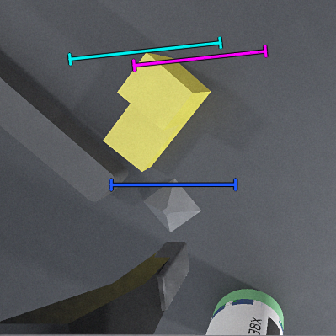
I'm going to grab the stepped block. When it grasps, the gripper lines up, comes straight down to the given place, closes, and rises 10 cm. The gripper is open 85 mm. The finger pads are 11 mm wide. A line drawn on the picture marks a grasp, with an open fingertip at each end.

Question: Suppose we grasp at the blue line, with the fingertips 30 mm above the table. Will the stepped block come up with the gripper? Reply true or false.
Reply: false
